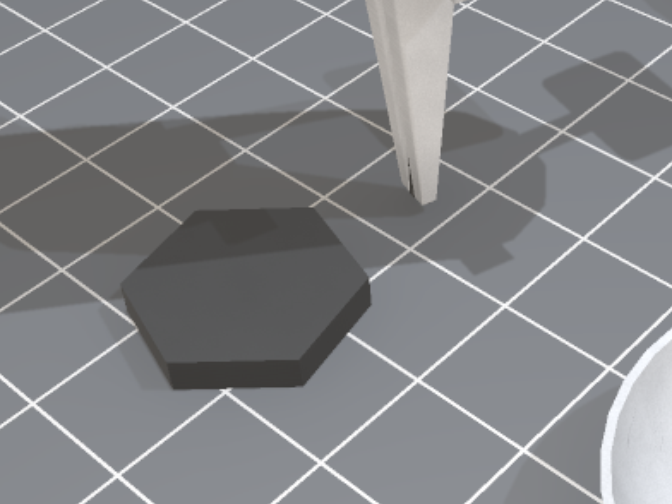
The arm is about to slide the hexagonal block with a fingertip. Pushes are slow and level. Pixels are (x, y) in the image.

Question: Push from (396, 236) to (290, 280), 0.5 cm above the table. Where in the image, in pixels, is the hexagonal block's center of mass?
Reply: (246, 294)

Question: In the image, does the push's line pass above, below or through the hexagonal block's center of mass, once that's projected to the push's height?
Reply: Through it

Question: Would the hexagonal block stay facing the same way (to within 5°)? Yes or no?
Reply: Yes
